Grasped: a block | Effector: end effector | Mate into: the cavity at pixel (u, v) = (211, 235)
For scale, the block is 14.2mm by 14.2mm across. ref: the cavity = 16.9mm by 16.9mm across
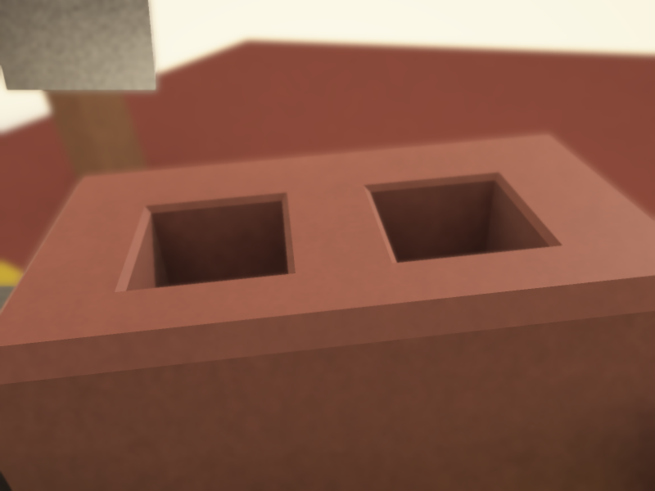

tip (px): (90,72)
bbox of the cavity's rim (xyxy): [123, 195, 287, 286]
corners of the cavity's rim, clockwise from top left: (149,208), (281,195), (287,269), (123,286)
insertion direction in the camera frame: [0.05, 0.84, 0.54]
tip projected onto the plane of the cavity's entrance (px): (128,207)
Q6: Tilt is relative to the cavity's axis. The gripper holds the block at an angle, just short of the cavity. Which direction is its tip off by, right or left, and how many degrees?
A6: Left, 7 degrees
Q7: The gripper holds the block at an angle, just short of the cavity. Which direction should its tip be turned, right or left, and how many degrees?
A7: Right, 7 degrees
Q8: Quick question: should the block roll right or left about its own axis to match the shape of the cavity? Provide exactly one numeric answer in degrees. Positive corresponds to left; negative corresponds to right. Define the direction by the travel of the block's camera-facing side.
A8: 8
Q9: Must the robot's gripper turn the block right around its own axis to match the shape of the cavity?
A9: no
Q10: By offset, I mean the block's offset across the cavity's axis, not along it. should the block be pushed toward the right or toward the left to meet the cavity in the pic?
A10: toward the right
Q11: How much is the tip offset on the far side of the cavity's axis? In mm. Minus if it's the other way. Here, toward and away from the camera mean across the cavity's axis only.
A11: 11.5
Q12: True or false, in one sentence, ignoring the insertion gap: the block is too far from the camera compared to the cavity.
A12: True, it is too far from the camera.
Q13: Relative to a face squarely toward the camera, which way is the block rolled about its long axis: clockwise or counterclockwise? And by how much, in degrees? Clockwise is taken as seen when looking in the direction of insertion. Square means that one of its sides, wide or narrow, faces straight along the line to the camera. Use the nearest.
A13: clockwise, 8°
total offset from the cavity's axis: 14.5 mm
